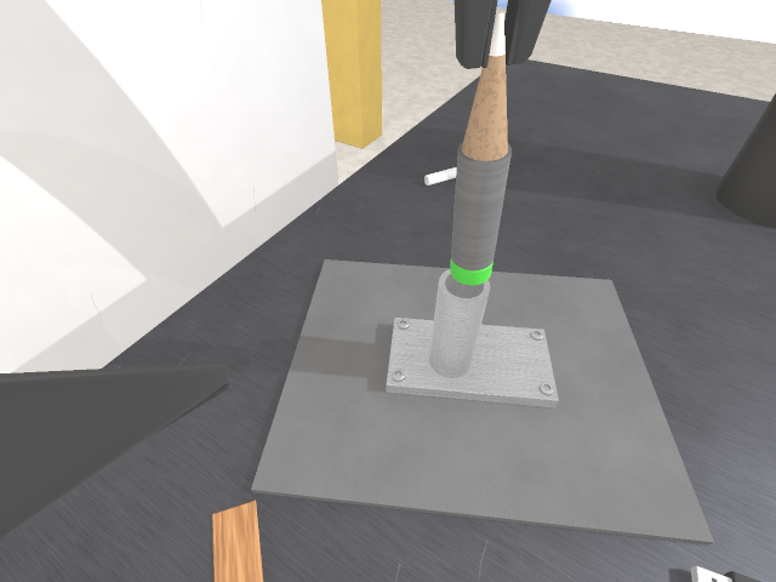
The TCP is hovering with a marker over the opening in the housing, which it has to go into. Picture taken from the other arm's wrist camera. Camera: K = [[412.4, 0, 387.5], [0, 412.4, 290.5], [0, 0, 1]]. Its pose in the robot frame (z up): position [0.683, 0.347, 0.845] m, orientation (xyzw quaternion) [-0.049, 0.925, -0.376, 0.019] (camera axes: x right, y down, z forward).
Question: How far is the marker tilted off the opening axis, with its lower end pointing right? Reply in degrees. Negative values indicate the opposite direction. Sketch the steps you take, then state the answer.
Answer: Lower end at [470, 272]
50 mm back along its center line: [483, 157]
If it were straight, that would be at [493, 155]
The difference has a component of 9.3 px left
At about 3.28 px/mm, that's 9.3 / 3.28 = 2.8 mm
Its upper end leans asin(2.8 / 50) = 3° that way, so its lower end points right
Final answer: 3
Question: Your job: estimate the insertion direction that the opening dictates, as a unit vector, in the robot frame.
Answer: [0.00, 0.00, -1.00]
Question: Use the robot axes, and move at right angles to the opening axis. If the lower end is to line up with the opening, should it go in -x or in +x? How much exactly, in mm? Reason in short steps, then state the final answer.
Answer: Move right ≈ -1.5 mm, along [-0.99, 0.16, 0.00]
Move away from the camera ≈ 5.4 mm, along [-0.16, -0.99, 0.00]
x: -1.5 × -0.99 + 5.4 × -0.16 = 0.6 mm
Final answer: 0.6 mm +x
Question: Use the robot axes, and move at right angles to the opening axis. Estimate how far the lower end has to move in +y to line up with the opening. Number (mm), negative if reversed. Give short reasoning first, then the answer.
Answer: Move right ≈ -1.5 mm, along [-0.99, 0.16, 0.00]
Move away from the camera ≈ 5.4 mm, along [-0.16, -0.99, 0.00]
y: -1.5 × 0.16 + 5.4 × -0.99 = -5.6 mm
Final answer: -5.6
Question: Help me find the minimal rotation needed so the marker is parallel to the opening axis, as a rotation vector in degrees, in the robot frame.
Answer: [2, -4, 0]
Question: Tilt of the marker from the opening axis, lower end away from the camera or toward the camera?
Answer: away
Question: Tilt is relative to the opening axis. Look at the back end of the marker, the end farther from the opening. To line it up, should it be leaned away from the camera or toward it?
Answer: Away
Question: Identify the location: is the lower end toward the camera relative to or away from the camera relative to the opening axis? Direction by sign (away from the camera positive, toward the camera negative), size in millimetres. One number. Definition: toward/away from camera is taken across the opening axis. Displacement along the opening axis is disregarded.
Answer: -5.4
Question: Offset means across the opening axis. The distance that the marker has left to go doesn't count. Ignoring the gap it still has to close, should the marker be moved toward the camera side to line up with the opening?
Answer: No
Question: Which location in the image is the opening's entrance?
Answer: [464, 284]
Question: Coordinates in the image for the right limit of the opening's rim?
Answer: [483, 287]
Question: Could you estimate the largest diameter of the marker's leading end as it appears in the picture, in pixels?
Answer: 36
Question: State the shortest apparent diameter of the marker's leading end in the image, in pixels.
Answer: 25
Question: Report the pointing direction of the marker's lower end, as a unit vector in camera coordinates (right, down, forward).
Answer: [0.06, 0.68, 0.73]
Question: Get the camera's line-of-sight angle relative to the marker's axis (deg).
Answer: 46
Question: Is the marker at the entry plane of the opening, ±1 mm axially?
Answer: no
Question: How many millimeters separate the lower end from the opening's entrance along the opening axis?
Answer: 12.3 mm
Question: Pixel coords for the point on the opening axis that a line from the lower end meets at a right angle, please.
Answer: [468, 262]
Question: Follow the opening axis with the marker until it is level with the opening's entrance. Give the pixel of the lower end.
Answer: [466, 293]
